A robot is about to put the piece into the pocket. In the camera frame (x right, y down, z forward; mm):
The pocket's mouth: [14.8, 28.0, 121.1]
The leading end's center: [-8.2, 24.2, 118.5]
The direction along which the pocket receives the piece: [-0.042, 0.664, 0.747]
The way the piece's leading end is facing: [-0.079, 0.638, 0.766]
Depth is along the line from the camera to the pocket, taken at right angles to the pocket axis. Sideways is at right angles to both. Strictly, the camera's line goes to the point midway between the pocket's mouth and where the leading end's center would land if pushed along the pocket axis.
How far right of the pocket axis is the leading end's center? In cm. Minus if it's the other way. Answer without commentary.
-2.31
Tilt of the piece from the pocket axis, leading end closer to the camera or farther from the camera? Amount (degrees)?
Farther, 1.6°
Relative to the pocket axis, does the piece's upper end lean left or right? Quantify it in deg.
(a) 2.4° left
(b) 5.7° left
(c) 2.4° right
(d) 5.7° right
c
